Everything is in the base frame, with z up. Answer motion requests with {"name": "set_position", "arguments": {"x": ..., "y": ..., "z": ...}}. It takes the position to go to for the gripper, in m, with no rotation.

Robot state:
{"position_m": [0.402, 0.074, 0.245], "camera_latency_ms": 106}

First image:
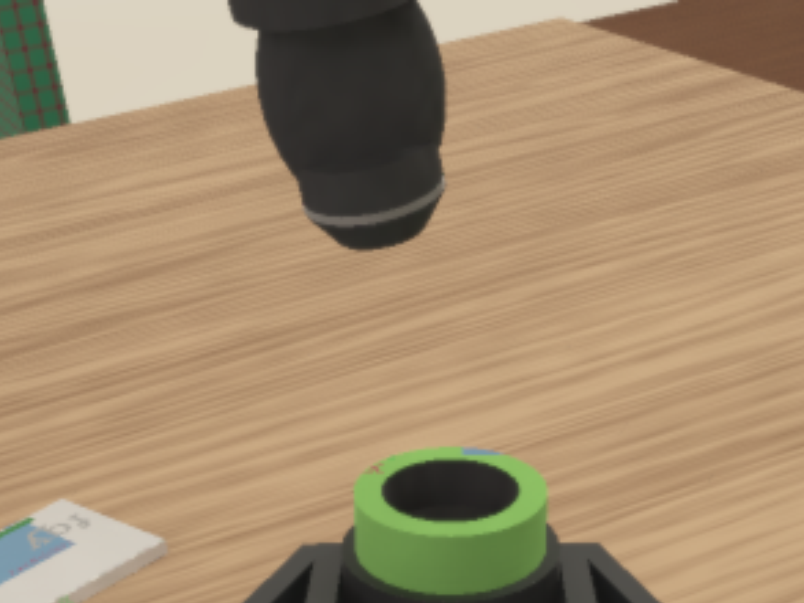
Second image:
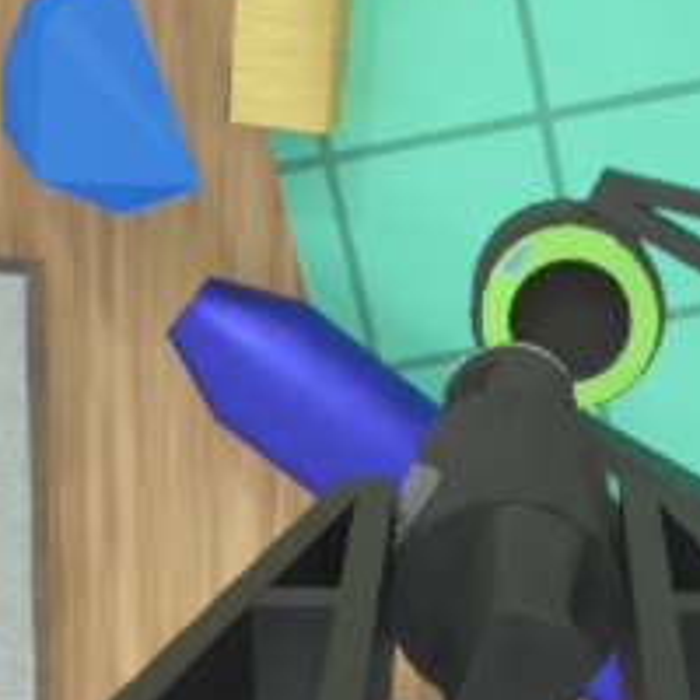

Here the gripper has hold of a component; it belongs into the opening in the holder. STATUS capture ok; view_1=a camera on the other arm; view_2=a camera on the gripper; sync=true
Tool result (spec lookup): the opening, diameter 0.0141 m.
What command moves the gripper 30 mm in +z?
{"name": "set_position", "arguments": {"x": 0.402, "y": 0.074, "z": 0.275}}
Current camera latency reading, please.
106 ms
